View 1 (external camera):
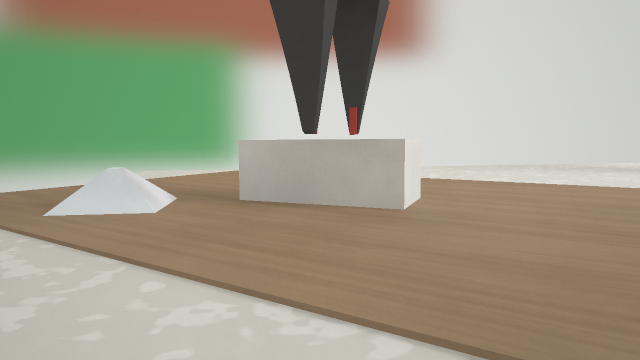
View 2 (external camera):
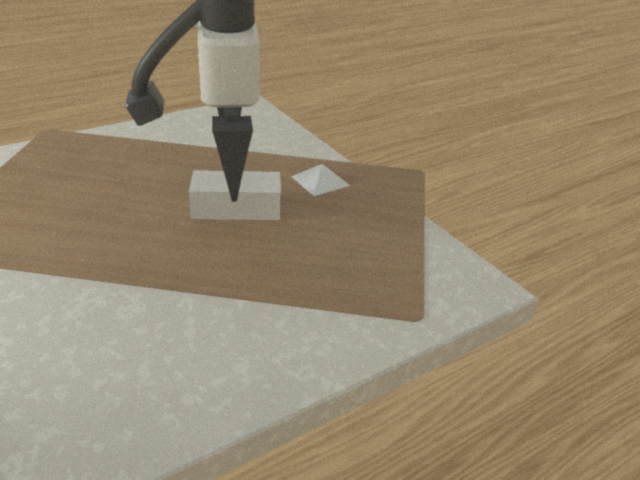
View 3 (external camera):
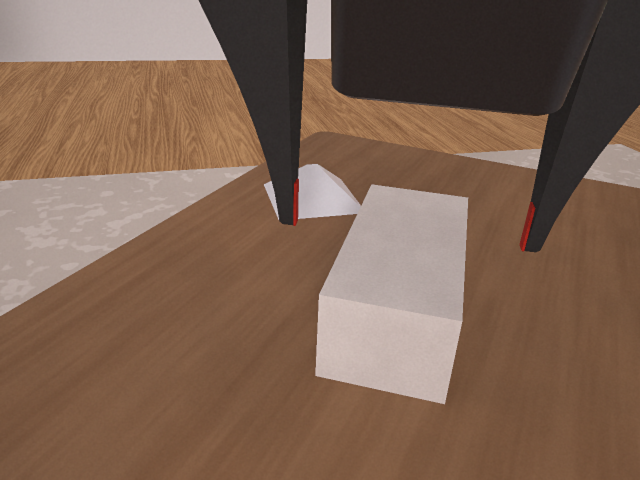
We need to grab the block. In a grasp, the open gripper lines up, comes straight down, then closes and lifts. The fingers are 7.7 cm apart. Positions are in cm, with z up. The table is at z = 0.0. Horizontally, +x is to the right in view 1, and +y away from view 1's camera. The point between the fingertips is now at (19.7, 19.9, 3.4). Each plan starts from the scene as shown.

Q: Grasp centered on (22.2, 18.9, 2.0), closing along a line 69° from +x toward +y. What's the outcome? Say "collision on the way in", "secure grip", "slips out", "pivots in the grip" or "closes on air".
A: secure grip

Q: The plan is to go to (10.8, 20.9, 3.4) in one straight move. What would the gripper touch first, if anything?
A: Nothing

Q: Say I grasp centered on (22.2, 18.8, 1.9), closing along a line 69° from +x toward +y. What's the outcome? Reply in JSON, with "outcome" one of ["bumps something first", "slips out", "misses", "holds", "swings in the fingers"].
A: {"outcome": "holds"}

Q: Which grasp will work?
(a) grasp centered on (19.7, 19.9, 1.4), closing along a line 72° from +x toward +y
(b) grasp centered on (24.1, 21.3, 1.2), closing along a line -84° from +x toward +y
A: (a)

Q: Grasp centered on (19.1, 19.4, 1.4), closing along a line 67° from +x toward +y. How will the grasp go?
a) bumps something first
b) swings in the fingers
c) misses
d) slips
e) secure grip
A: e

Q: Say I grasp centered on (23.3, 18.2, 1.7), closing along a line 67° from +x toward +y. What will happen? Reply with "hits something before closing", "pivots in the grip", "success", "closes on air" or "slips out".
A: success

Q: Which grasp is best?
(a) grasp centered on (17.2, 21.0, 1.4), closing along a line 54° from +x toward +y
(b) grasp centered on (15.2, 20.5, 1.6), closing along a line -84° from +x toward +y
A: (a)

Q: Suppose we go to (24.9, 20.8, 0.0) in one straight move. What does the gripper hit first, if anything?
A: The block

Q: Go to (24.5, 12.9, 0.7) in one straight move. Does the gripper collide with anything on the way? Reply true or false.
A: true
